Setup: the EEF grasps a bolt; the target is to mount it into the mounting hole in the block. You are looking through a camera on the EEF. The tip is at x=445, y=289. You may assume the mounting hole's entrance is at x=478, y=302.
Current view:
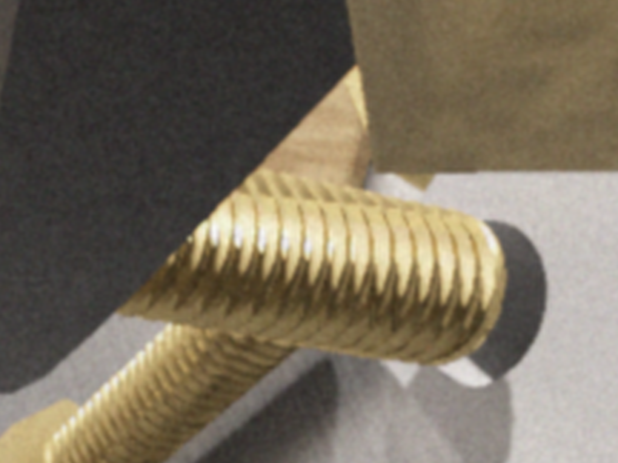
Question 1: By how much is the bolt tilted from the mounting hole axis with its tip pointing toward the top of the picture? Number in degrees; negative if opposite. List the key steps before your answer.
Tip at x=445, y=289
20 mm back along its center line: x=282, y=259
If it were straight, that would be at x=282, y=259
The difference has a component of 0.4 px toward the bottom of the picture
At about 10.63 px/mm, that's 0.4 / 10.63 = 0.0 mm
Its back end leans asin(0.0 / 20) = 0° that way
Answer: 0

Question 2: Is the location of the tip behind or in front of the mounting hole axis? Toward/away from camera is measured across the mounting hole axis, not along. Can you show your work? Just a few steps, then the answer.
Tip at x=445, y=289, mounting hole at x=478, y=302
Gap along the axis ≈ 5.3 mm
Pushed straight in, it lands at x=487, y=297
Its miss has a component of 7.0 px toward the viewer
Scale that way ≈ 7.67 px/mm
Offset = 7.0 / 7.67 = 0.9 mm
Answer: In front

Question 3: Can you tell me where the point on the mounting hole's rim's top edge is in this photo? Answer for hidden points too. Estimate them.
x=497, y=220

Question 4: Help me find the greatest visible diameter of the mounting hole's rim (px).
168

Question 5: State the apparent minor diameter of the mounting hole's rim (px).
127

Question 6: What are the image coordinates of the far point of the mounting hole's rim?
x=418, y=291

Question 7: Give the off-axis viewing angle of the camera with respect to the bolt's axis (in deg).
47

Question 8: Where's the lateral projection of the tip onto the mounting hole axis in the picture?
x=437, y=294

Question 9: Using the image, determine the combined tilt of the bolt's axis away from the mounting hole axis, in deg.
0
